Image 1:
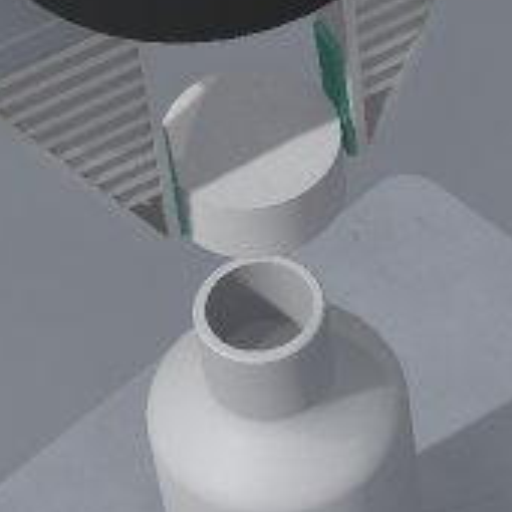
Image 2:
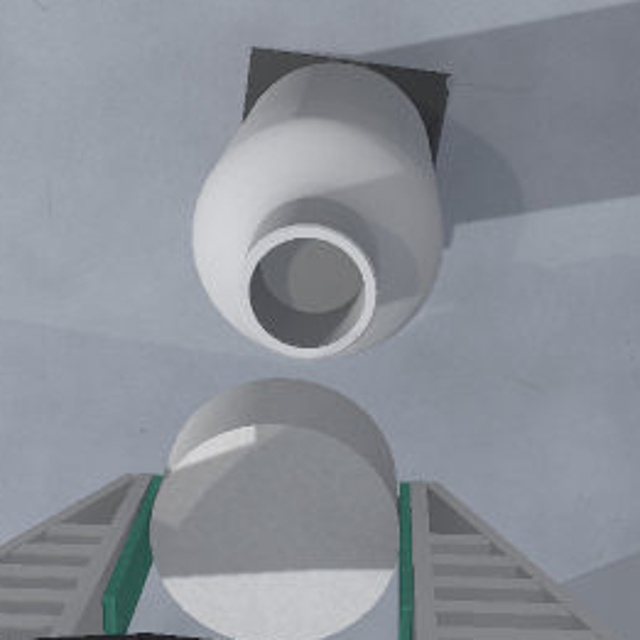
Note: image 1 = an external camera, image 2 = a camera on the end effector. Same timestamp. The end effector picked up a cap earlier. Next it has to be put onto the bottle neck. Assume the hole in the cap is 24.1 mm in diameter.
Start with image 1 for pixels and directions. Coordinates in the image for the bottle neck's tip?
(259, 306)
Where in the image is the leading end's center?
(256, 188)
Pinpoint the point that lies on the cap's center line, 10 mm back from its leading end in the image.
(251, 148)
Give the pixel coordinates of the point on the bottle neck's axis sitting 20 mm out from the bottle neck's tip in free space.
(246, 235)
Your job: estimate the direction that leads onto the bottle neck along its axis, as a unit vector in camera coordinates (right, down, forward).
[0.15, 0.61, 0.78]
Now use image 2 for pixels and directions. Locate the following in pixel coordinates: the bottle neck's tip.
(307, 293)
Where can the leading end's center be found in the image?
(282, 482)
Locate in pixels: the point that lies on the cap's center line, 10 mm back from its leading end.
(276, 524)
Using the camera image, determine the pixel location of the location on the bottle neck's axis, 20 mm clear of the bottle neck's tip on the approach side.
(298, 338)
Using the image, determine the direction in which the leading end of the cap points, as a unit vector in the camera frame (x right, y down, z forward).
[0.00, -0.29, 0.96]
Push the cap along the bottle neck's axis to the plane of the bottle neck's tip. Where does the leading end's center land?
(305, 351)
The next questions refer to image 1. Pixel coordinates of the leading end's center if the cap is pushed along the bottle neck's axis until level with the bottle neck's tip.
(284, 348)
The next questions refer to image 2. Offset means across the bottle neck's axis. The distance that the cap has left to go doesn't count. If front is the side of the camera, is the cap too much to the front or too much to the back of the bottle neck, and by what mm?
Too much to the back, 10 mm.
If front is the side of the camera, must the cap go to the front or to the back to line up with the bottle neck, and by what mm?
To the front, 10 mm.
